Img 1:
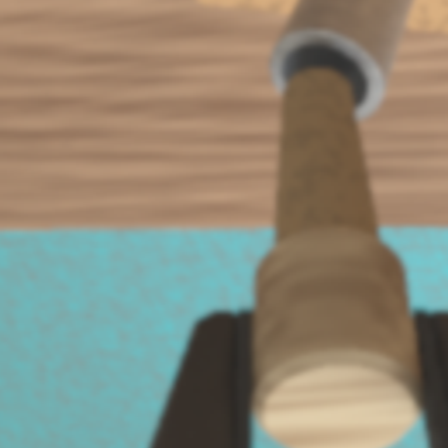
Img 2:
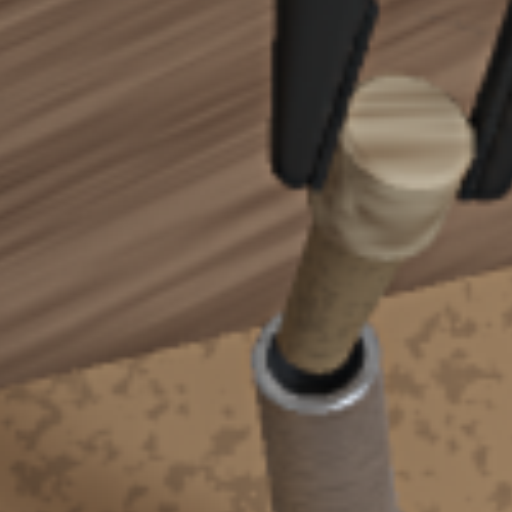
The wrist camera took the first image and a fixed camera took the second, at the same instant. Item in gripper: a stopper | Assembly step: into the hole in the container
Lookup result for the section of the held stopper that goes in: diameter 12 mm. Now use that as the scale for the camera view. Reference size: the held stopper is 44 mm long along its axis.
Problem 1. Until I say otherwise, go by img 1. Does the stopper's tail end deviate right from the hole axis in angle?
Yes
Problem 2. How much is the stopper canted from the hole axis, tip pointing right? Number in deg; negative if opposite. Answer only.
-18
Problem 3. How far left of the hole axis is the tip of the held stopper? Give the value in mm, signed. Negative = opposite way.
0.1
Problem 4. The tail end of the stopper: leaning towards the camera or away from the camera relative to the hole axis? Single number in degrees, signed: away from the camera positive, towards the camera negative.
-6
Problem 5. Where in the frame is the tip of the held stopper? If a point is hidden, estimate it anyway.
(317, 94)
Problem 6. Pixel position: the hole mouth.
(324, 79)
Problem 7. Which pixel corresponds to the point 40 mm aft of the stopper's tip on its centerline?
(336, 375)
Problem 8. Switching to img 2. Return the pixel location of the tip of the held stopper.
(313, 341)
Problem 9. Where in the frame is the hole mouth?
(315, 354)
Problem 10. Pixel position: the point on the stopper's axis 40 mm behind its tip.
(399, 146)
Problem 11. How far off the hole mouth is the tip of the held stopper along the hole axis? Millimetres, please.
3.1 mm
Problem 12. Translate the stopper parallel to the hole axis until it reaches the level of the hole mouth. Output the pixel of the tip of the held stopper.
(314, 354)
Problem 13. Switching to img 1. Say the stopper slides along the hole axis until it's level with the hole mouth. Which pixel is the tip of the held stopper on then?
(323, 79)
